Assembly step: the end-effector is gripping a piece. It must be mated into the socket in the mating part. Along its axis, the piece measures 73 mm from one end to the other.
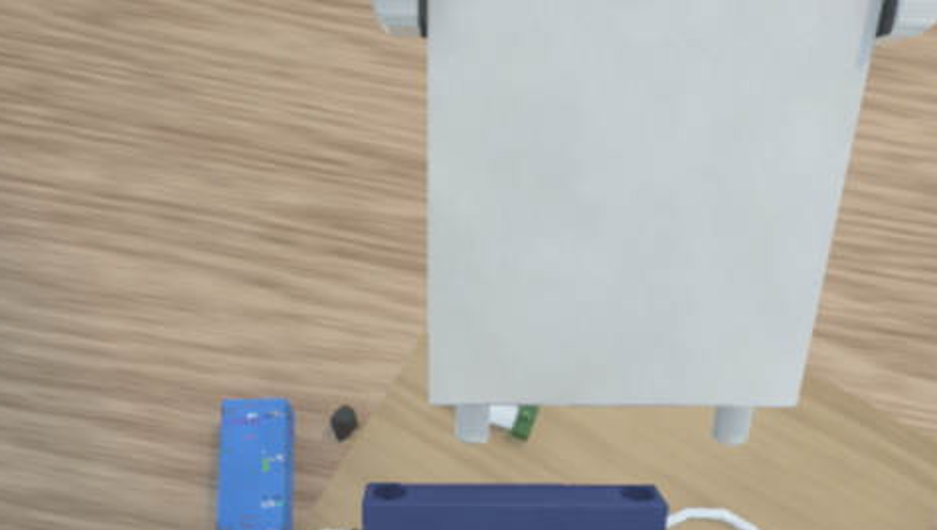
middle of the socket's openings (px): [513, 493]
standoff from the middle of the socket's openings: 9 mm
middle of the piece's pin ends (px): [600, 440]
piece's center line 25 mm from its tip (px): [617, 268]
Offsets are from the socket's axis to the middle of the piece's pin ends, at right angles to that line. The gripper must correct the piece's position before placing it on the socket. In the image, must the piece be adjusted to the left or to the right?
To the left
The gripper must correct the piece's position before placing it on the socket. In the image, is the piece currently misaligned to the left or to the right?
To the right
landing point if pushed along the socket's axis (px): [594, 495]
